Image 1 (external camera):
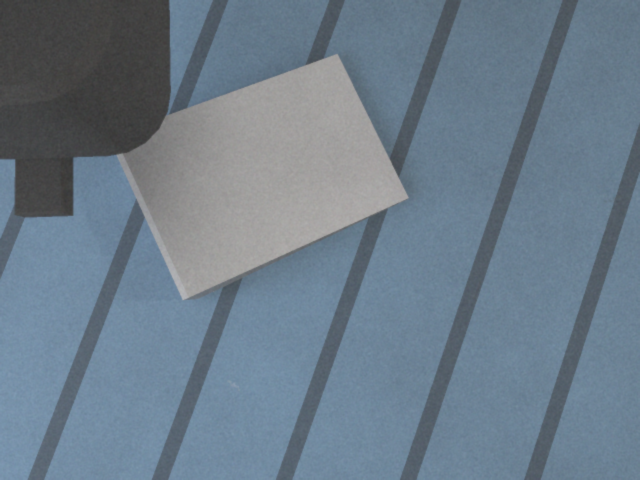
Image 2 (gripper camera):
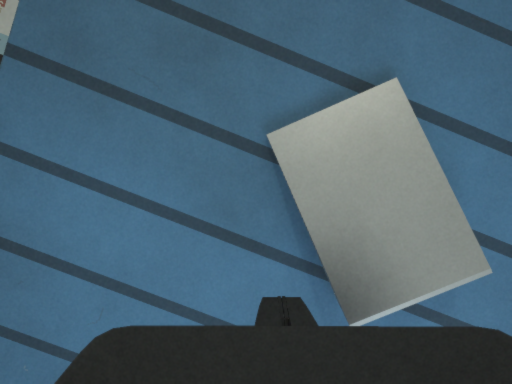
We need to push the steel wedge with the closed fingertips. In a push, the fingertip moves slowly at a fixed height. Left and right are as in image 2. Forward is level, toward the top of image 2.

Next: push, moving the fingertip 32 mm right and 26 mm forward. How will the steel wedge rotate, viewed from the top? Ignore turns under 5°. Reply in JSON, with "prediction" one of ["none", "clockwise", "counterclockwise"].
{"prediction": "none"}

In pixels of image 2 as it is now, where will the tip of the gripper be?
(360, 244)

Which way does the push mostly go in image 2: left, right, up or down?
right

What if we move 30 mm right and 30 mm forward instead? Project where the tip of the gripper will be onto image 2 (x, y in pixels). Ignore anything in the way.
(355, 234)
